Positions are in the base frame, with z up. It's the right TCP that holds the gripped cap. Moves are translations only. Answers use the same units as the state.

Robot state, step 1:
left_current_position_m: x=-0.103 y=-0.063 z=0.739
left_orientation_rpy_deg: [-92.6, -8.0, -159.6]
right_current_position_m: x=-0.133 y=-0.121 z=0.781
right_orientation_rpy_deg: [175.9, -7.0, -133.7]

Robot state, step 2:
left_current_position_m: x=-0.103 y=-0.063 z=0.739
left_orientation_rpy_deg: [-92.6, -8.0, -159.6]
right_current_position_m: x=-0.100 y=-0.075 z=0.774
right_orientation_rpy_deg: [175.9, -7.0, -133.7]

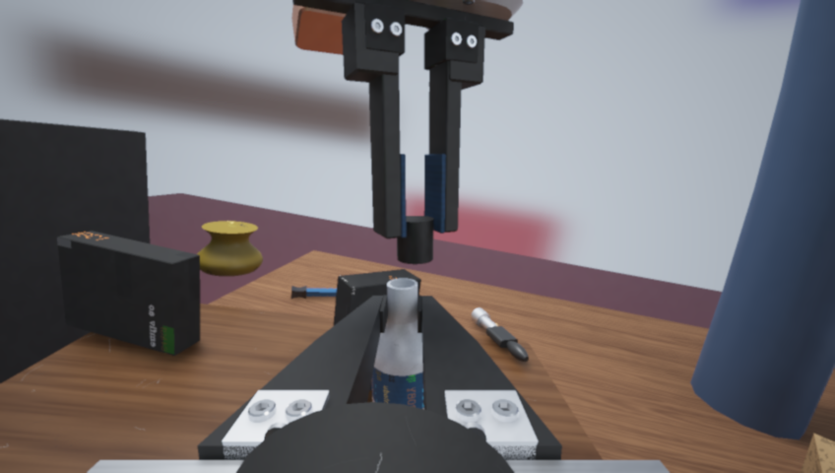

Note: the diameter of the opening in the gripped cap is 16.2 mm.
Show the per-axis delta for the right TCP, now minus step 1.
x=0.033 y=0.046 z=-0.007
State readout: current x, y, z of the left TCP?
x=-0.103 y=-0.063 z=0.739
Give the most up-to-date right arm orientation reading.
[175.9, -7.0, -133.7]
